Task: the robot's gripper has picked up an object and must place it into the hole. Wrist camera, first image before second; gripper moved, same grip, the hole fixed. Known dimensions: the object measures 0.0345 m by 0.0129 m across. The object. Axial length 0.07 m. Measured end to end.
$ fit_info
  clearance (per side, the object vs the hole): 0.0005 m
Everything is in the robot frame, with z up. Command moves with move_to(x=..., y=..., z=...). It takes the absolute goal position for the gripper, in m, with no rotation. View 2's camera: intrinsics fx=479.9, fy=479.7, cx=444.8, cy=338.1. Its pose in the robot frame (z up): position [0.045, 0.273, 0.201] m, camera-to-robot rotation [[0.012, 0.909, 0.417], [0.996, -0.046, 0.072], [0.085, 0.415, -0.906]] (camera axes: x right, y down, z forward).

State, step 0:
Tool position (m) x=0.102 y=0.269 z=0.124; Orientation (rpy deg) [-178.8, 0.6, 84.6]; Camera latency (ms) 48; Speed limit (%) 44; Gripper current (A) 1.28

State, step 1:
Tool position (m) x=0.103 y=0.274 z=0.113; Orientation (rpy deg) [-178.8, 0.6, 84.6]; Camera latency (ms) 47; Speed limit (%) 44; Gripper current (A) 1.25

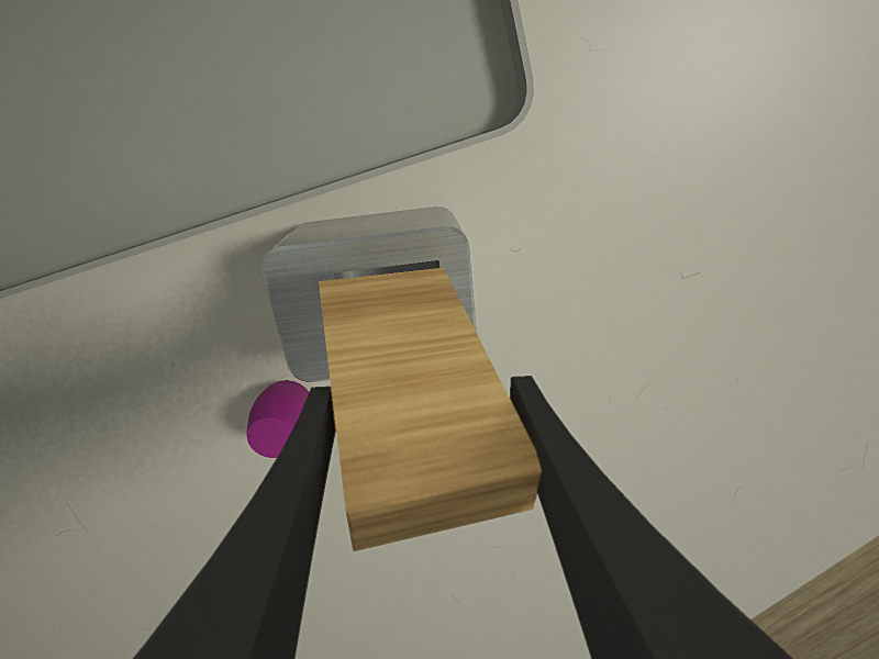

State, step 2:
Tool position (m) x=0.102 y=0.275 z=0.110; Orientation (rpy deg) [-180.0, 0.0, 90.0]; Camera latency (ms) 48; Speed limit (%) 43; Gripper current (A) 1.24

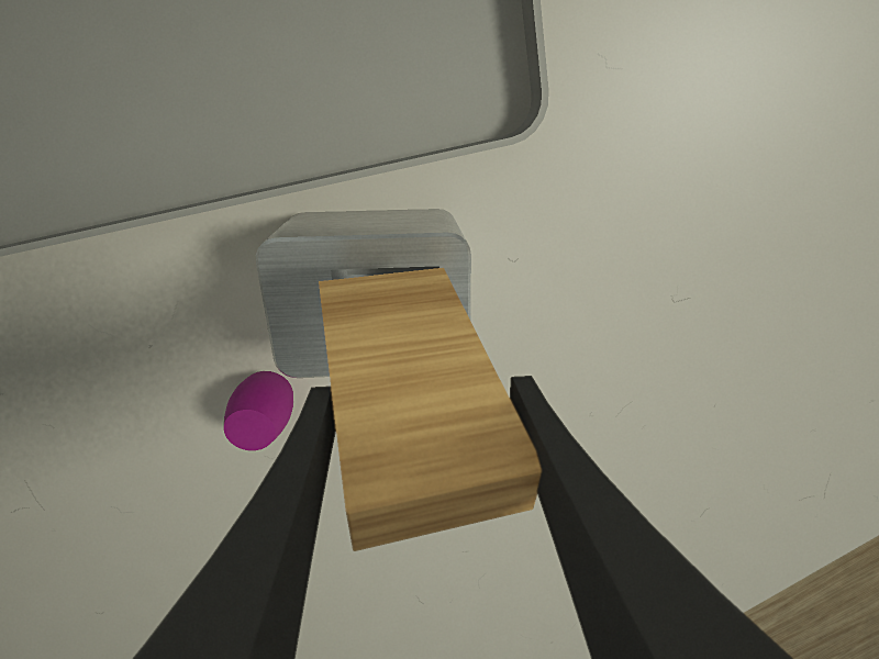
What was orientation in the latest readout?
[-180.0, 0.0, 90.0]
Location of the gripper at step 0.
x=0.102 y=0.269 z=0.124
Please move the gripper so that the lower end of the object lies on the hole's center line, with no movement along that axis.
move_to(x=0.109, y=0.275, z=0.110)
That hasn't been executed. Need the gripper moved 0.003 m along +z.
move_to(x=0.102, y=0.275, z=0.113)
